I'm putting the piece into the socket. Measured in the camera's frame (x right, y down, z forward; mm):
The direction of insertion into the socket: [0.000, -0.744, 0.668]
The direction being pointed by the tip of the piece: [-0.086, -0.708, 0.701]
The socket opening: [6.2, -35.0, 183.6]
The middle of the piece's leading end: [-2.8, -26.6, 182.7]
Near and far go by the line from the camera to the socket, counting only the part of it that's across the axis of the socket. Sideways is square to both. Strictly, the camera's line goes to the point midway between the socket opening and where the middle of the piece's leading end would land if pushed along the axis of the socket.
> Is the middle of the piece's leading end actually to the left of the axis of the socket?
Yes

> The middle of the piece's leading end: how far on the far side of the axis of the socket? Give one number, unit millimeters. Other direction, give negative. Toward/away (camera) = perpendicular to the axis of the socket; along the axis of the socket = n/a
4.8

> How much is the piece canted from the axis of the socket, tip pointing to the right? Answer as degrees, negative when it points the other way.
-5

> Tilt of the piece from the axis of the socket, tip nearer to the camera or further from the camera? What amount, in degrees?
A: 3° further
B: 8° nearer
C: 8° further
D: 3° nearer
A
